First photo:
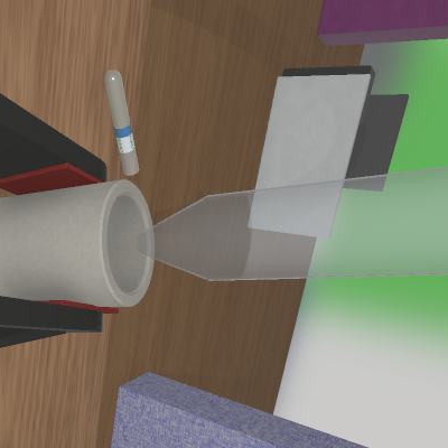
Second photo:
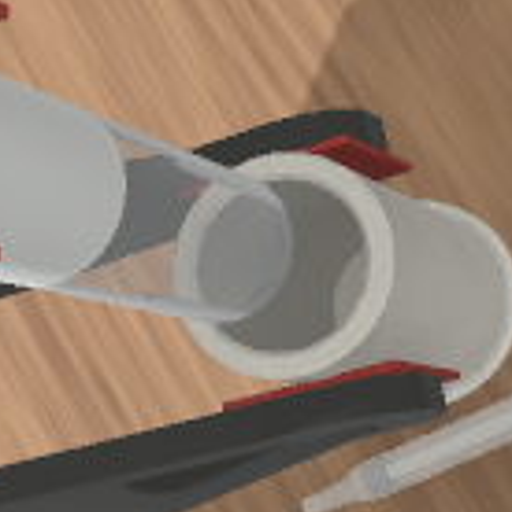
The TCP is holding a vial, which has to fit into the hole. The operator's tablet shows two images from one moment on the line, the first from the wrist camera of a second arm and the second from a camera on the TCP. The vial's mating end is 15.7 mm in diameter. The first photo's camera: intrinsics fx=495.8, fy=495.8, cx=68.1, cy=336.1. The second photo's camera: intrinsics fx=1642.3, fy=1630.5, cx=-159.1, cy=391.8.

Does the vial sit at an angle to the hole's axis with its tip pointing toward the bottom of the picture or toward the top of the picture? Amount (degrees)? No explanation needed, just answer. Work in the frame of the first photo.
0°
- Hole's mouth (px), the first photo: [130, 244]
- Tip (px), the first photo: [140, 243]
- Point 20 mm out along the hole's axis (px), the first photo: [230, 237]
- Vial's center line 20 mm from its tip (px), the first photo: [243, 236]
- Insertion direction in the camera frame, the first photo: [-0.84, -0.03, 0.53]
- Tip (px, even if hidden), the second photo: [269, 263]
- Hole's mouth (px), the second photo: [277, 265]
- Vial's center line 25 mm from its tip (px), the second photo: [174, 234]
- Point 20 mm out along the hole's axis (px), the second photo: [204, 243]
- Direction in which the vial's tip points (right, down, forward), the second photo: [0.58, 0.05, 0.81]
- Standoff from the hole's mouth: 2 mm
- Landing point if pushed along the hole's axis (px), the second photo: [277, 265]
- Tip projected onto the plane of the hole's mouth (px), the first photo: [130, 244]
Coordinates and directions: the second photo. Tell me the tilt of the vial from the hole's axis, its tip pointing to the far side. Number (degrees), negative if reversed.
0
